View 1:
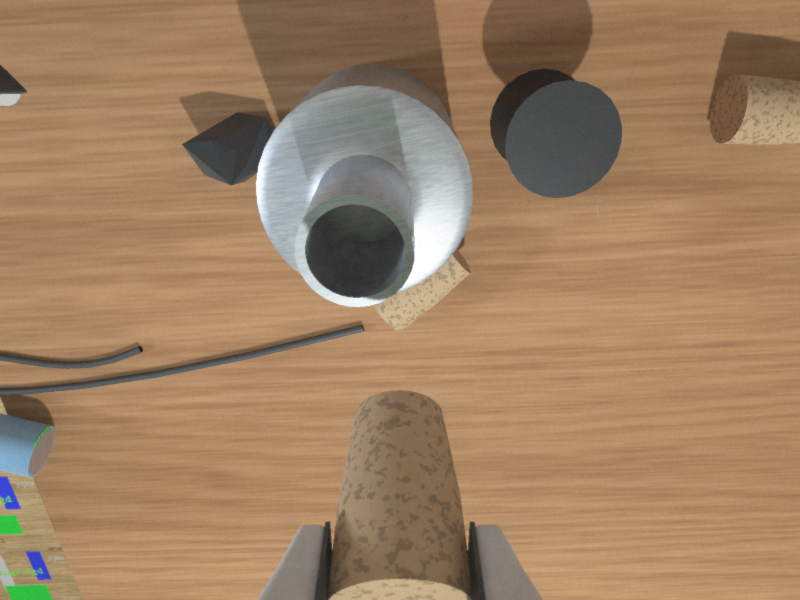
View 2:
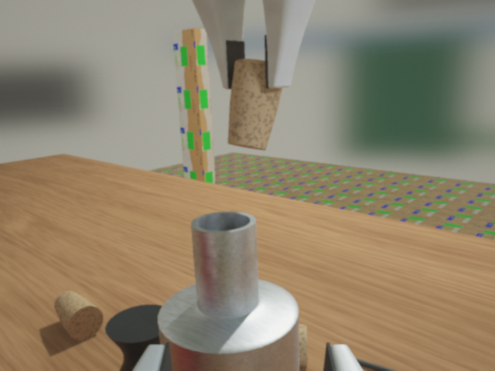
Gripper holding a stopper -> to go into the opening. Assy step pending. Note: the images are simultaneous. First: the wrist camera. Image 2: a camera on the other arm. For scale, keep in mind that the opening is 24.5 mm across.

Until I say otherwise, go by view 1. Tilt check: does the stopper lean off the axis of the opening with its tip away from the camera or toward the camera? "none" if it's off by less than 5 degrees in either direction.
Toward
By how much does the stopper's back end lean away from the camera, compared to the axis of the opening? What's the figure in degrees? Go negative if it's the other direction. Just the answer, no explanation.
17
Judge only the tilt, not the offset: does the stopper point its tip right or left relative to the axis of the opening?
Left
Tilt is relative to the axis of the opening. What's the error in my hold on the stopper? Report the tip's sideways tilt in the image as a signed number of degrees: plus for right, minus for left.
-2°
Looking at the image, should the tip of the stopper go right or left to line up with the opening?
Left
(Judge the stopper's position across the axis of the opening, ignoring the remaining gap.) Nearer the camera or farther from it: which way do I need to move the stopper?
Nearer the camera.
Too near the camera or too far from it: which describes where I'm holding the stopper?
Too far from it.
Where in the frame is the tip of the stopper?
[399, 417]
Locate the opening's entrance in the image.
[355, 252]
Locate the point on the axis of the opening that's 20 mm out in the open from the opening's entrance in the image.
[349, 287]
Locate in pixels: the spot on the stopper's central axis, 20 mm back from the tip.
[399, 501]
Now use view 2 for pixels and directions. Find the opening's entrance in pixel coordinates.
[223, 221]
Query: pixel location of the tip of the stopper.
[246, 146]
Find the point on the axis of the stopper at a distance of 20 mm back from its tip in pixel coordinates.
[253, 106]
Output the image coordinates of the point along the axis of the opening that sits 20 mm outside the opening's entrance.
[221, 178]
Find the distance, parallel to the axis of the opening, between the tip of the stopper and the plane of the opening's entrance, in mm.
29 mm
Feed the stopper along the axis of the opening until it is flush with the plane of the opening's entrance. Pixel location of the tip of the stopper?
[249, 203]
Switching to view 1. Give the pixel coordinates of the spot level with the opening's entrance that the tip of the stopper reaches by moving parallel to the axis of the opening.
[399, 348]
